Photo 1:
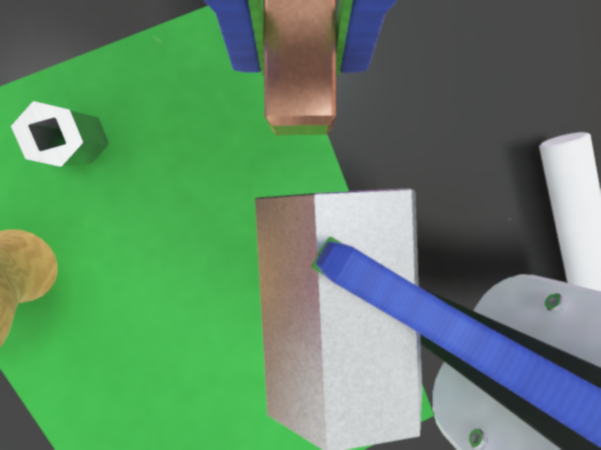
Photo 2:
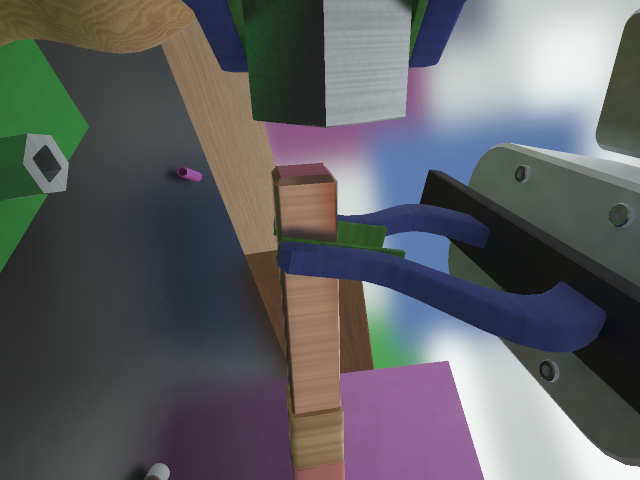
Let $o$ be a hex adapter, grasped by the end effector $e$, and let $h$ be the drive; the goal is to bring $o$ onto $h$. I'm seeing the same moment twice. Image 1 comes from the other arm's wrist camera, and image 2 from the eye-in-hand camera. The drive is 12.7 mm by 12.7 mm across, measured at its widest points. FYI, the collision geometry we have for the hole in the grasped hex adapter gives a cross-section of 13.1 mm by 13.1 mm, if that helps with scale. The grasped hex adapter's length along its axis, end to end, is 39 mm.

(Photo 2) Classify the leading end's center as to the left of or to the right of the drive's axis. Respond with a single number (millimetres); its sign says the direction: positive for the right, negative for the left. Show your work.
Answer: Leading end at (329, 112), drive at (302, 169)
Gap along the axis ≈ 12.2 mm
Pushed straight on, it lands at (331, 176)
Its miss has a component of 28.5 px to the right
Scale that way ≈ 4.88 px/mm
Offset = 28.5 / 4.88 = 5.8 mm
Final answer: 5.8
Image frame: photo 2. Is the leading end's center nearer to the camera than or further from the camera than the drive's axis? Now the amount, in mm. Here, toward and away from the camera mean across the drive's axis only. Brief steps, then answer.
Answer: Photo 2: leading end at (329, 112), drive at (302, 169)
Photo 1: leading end at (338, 193), drive at (301, 130)
Let g be the gap along the axis, d the offset away from photo 2's camera, and s the offset to the right in photo 2
s ≈ 5.8 mm
In photo 2 it looks 10.4 mm out along the axis: 0.97 g + 0.24 d - 0.01 s = 10.4
In photo 1 it looks 6.6 mm across the axis (right is positive): -0.99 d + 0.13 s = 6.6
Solving: g = 12.2 mm, d = -5.9 mm
Final answer: 5.9 mm nearer
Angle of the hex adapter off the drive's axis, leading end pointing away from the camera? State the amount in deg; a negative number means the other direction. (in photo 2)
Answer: 3
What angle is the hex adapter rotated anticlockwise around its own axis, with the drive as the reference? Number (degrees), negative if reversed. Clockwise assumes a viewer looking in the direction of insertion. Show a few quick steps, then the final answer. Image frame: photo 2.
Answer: Across its leading end, its midline runs from (258, 120) to (392, 105)
Matched to the drive, that would run from (253, 116) to (401, 107)
So it's rolled about 17° anticlockwise
Final answer: 17
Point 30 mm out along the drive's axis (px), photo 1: (302, 285)
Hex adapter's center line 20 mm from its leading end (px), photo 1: (343, 303)
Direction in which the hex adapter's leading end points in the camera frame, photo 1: [-0.05, -1.00, -0.06]
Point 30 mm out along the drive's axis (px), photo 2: (294, 8)
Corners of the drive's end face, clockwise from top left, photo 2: (275, 165), (322, 162), (331, 174), (279, 178)
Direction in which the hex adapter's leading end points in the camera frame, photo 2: [0.03, 0.90, 0.44]
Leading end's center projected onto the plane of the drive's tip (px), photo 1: (338, 124)
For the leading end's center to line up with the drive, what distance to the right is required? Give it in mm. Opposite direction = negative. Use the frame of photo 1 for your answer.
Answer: -6.8
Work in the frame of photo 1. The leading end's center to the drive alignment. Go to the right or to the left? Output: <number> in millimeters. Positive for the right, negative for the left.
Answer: -6.8
